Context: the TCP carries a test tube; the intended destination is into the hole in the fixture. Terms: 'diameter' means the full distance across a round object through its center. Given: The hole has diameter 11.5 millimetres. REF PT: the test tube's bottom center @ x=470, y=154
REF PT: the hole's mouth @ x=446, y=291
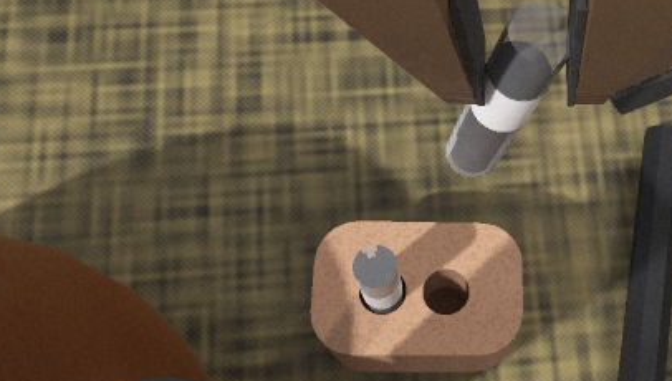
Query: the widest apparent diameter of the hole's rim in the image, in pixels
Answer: 47

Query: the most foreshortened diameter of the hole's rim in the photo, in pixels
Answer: 46

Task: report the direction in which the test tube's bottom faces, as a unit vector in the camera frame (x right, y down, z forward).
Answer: [-0.28, 0.31, 0.91]

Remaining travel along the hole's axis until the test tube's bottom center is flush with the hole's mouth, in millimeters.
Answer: Hard to tell when looking along the axis: probably 50 to 73 mm. A look from the side would settle it.

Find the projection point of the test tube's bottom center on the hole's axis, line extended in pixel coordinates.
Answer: x=447, y=217

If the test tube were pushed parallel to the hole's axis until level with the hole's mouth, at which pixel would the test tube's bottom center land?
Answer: x=462, y=245

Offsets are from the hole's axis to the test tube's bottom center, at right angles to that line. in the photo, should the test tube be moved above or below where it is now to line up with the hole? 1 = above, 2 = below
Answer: 2

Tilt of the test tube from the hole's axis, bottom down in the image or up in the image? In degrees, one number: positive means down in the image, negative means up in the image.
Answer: 0

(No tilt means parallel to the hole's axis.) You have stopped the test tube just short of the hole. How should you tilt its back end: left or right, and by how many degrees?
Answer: Left, 10°

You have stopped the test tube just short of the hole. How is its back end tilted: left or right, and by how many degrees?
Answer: Right, 10°
